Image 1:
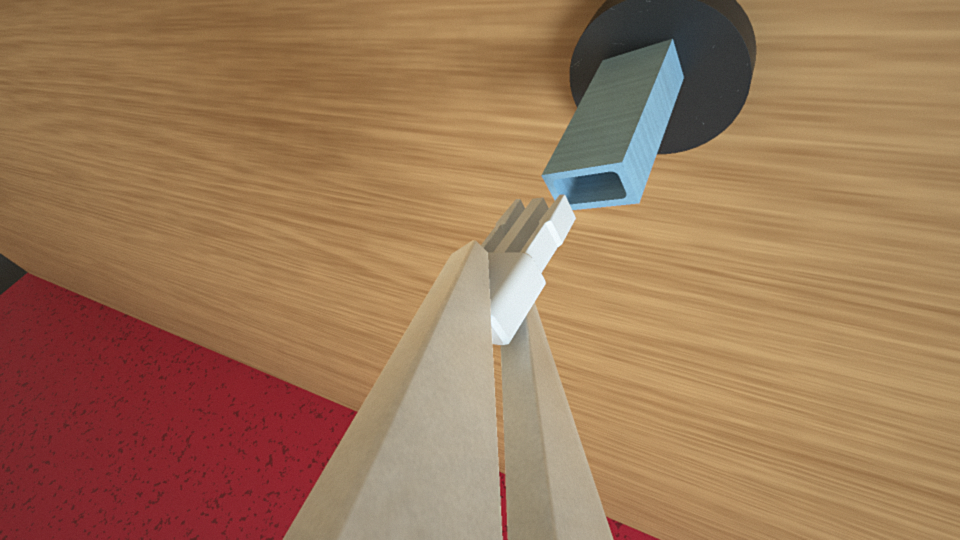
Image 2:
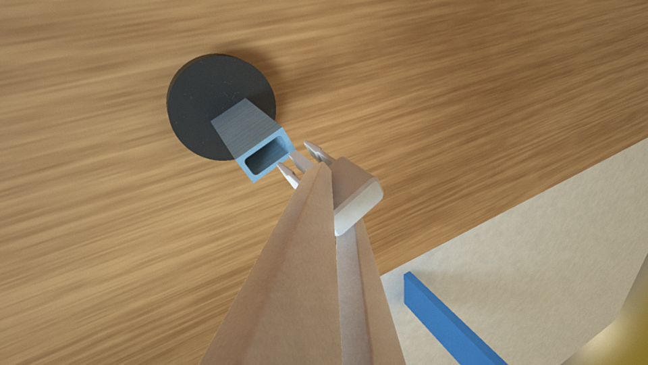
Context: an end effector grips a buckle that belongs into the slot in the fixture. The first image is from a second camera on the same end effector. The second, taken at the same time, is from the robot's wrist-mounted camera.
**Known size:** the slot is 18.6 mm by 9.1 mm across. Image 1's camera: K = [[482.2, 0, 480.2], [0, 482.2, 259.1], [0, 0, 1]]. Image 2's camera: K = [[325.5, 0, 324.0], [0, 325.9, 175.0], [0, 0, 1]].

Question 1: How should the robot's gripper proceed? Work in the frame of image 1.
Swing the buckle's back end 6° right, pivoting on its tip. Move the buckle 0.0081 m right and 0.0028 m towards the camera. Then push it straight in.

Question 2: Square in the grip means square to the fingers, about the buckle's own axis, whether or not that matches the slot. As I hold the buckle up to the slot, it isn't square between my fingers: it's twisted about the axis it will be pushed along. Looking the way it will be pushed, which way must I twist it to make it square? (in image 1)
Counterclockwise

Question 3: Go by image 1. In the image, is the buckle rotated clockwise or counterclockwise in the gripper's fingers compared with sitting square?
clockwise
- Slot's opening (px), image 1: [588, 188]
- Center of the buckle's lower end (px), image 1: [544, 208]
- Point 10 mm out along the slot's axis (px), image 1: [577, 215]
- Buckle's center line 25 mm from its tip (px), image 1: [497, 276]
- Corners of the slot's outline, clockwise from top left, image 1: [551, 180], [616, 170], [628, 198], [564, 205]
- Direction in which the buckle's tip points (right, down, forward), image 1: [0.50, -0.68, 0.53]
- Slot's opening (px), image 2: [267, 155]
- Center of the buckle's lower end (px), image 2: [295, 158]
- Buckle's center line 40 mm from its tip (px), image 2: [357, 207]
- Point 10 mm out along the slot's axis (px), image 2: [275, 164]
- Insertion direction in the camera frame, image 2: [-0.45, -0.39, 0.80]
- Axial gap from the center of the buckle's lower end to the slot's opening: 0.0099 m
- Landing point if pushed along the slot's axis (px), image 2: [287, 150]
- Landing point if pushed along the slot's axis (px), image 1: [557, 183]
